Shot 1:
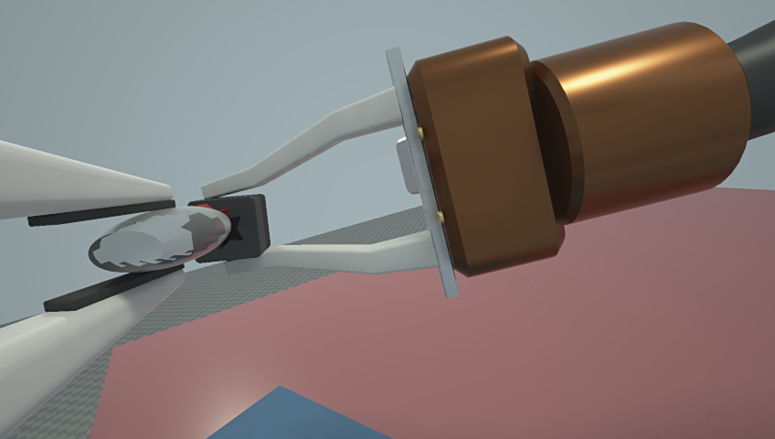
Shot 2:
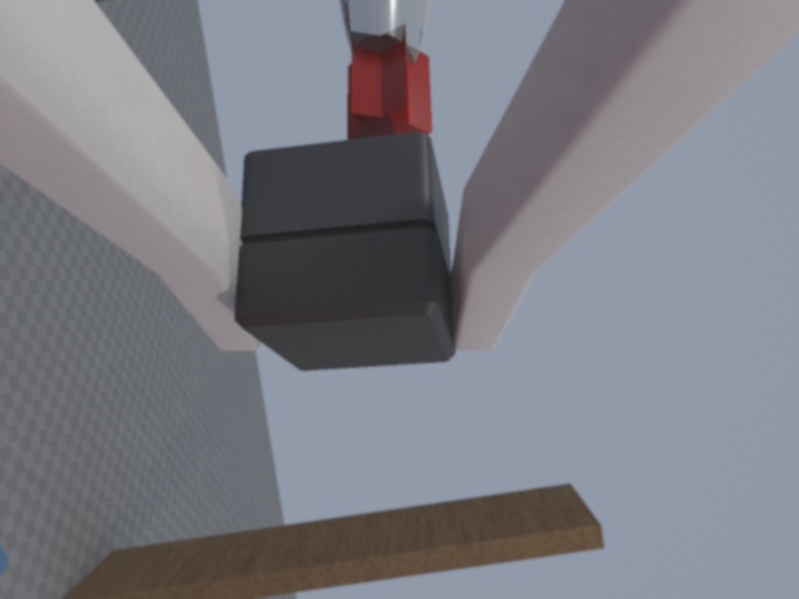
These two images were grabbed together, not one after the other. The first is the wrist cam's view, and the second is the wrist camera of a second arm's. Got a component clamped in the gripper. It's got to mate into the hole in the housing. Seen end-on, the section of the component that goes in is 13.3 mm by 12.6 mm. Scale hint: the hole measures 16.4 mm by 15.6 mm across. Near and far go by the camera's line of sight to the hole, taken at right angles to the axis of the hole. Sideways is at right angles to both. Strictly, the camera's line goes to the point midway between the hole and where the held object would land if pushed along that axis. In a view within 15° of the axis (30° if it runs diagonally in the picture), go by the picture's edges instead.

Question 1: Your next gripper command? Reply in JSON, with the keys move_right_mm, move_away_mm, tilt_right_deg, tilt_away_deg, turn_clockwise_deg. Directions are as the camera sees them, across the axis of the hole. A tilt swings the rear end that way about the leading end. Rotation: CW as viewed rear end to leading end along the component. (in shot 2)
{"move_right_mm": -4.7, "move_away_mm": 0.7, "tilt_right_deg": 0, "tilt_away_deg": 0, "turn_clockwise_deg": 0}
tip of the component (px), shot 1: [215, 220]
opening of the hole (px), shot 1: [224, 229]
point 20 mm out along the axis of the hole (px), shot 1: [208, 237]
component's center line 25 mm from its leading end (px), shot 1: [190, 229]
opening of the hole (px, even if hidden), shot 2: [355, 187]
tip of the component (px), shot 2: [386, 131]
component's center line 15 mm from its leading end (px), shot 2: [385, 49]
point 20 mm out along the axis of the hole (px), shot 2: [355, 74]
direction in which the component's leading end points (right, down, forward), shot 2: [0.02, 0.94, -0.33]
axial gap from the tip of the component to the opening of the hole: 9.2 mm
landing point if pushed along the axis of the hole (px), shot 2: [387, 185]
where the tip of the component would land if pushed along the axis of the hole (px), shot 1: [222, 218]
